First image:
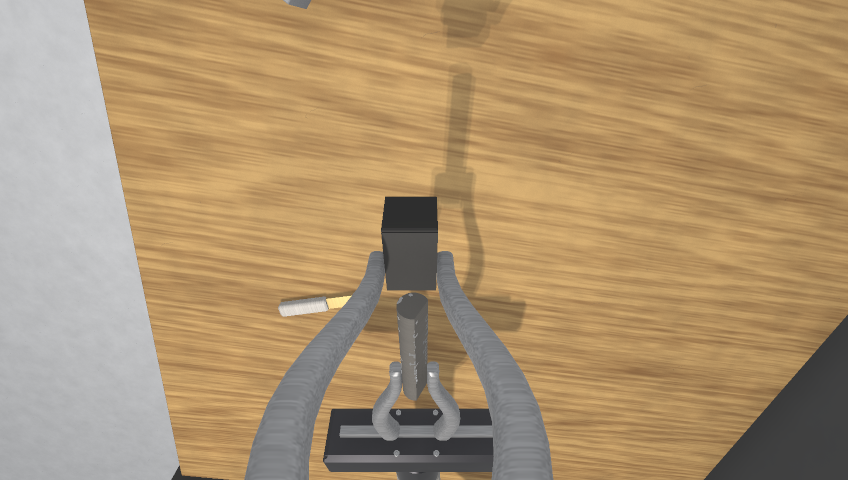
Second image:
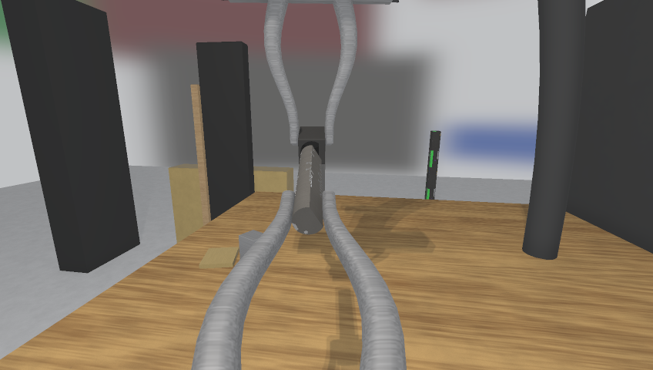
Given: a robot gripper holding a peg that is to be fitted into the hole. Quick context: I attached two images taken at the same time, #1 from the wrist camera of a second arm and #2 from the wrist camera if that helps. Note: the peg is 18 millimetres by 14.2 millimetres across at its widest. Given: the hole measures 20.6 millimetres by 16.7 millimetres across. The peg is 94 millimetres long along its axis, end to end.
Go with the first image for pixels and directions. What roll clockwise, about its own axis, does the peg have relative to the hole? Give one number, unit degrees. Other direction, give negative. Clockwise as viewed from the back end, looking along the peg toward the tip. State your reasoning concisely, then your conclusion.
Across its tip, its midline runs from [402, 300] to [424, 310]
Matched to the hole, that would run from [399, 305] to [426, 305]
So it's rolled about 30° counterclockwise
Final answer: -30

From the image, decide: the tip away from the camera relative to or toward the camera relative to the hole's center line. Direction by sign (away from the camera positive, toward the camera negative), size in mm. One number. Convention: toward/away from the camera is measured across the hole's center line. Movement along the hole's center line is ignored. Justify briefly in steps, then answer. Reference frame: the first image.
The first image: tip at [413, 305], hole at [412, 272]
The second image: tip at [311, 155], hole at [311, 152]
Let g be the gap along the axis, d the offset away from the first image's camera, and s the offset to the right in the first image
s ≈ 0.0 mm
In the first image it looks 17.7 mm out along the axis: 0.68 g - 0.74 d = 17.7
In the second image it looks 2.8 mm out along the axis: 0.37 g + 0.93 d - 0.01 s = 2.8
Solving: g = 20.5 mm, d = -5.1 mm
Final answer: -5.1
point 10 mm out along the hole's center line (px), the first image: [412, 285]
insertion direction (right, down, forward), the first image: [0.00, -0.74, -0.68]
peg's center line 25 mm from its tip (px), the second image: [310, 168]
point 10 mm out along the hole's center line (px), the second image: [311, 156]
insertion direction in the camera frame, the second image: [-0.03, -0.47, 0.88]
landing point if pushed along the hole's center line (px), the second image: [311, 146]
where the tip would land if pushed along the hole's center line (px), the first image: [412, 280]

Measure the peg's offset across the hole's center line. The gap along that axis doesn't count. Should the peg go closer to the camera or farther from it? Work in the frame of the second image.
Farther
